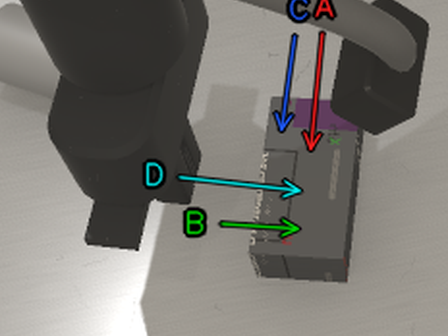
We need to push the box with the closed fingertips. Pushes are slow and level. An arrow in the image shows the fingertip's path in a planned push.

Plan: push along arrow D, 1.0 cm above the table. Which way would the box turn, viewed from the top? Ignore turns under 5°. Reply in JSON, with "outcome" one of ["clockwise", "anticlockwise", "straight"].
{"outcome": "straight"}

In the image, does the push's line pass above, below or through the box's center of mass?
Through it

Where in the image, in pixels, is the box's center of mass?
[309, 188]
